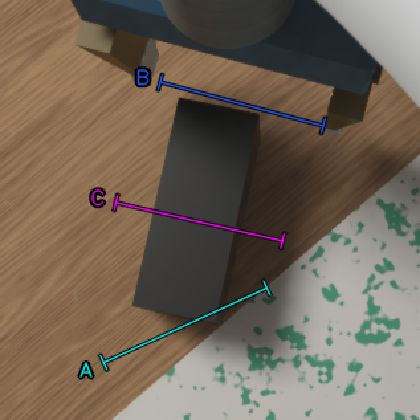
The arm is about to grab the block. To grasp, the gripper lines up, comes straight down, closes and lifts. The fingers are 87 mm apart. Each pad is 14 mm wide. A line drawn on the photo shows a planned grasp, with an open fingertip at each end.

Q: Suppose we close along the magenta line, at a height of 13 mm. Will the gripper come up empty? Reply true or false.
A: false
